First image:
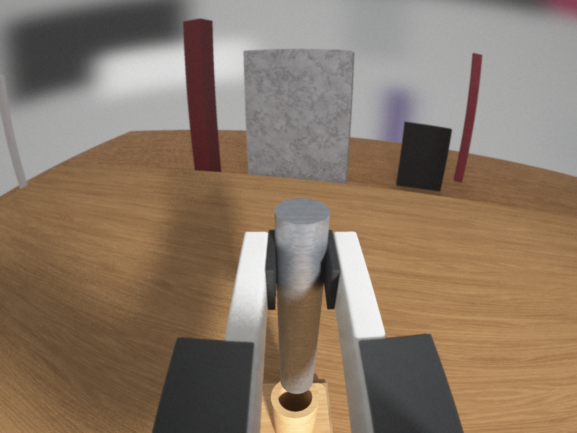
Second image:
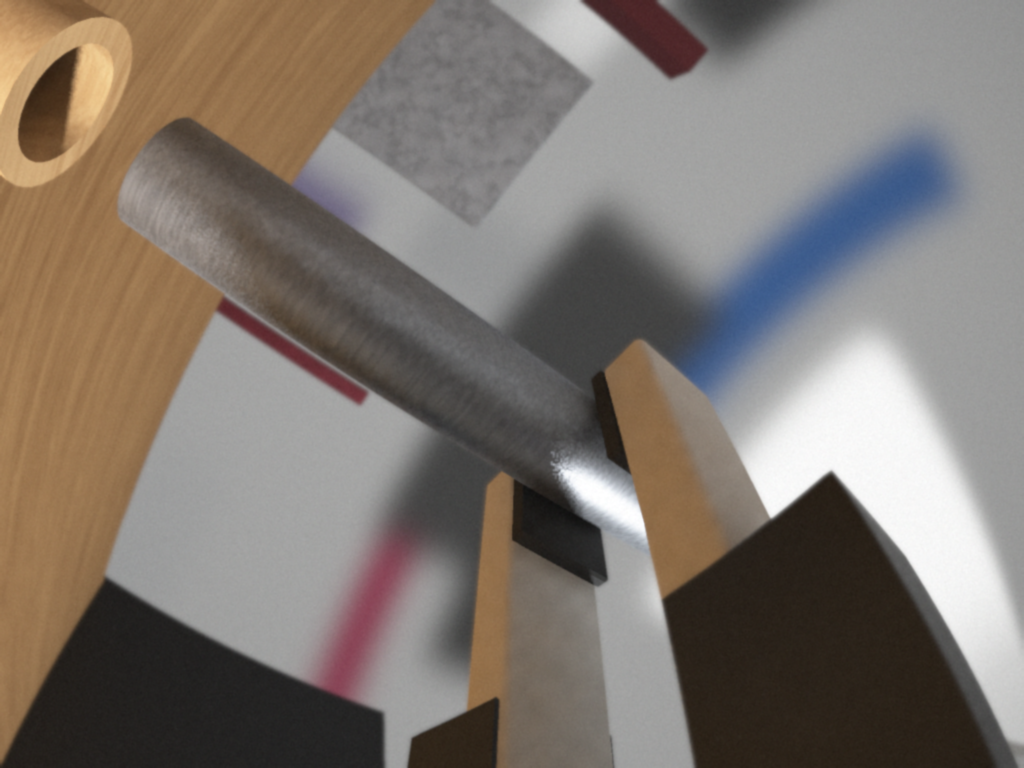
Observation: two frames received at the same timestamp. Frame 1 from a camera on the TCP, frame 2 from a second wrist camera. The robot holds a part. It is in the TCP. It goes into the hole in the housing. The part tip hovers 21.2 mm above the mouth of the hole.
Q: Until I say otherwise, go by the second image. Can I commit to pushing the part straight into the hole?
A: Yes. It's lined up and straight, so slide it straight in.

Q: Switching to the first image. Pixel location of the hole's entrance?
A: [295, 397]

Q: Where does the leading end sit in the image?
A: [296, 380]

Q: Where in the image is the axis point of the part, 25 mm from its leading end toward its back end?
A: [297, 354]

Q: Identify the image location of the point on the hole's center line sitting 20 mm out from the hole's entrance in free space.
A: [295, 381]

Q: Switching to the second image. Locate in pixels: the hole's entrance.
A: [67, 104]

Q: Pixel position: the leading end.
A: [158, 170]

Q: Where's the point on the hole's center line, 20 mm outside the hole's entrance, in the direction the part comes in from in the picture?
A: [153, 164]

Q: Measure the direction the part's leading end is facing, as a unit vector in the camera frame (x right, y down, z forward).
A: [-0.78, -0.53, -0.33]

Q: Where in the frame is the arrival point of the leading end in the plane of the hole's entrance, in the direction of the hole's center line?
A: [66, 106]

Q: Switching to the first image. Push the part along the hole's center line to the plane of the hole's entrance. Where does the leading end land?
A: [295, 397]
